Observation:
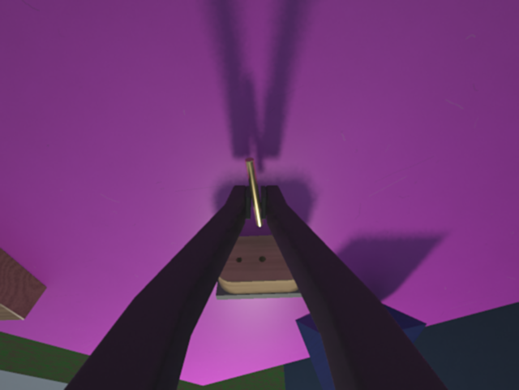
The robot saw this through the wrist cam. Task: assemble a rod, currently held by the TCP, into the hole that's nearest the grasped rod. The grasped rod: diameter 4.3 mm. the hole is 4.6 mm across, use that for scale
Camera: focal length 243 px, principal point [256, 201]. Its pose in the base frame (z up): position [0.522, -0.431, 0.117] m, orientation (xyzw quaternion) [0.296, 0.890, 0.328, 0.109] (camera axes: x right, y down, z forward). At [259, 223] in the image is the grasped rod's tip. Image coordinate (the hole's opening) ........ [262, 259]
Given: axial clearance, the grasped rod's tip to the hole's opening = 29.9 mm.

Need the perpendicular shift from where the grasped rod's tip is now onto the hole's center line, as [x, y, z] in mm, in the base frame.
[0.1, 0.0, 2.7]
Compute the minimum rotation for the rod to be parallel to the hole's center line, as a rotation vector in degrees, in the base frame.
[0, 0, -4]
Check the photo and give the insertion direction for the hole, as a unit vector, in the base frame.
[0.55, 0.84, 0.00]
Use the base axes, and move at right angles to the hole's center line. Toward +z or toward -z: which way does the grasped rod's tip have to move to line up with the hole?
+z
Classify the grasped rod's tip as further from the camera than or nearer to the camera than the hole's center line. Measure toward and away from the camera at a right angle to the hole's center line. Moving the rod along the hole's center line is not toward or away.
Further
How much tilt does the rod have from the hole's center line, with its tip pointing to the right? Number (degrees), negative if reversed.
3.6
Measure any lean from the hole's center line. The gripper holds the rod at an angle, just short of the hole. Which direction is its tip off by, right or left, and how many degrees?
Right, 3.6 degrees
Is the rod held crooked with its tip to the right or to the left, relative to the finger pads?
Right
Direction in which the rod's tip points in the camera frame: [0.12, 0.75, 0.65]
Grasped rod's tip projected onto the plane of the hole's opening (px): [262, 255]
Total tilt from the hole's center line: 3.7 degrees
